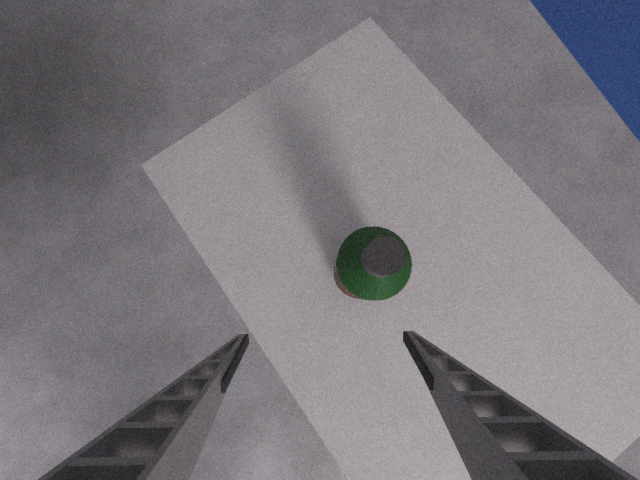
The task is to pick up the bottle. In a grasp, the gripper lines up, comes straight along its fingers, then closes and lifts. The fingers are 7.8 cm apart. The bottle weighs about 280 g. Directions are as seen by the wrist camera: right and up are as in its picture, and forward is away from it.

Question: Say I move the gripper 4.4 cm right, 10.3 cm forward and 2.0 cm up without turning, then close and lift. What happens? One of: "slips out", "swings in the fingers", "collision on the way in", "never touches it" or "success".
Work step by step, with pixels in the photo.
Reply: Open fingertips: [329, 274] and [419, 273]
Their height above the table: 10.2 cm
Way in: clear.
The fingers overlap it by 2.5 cm from their tips.
Width at the pads: 6.1 cm
Once gripped, the pads press on it about 10° from head-on.
Weight: about 280 g
Center of mass: [366, 267]
The pads can hold that.
Answer: success
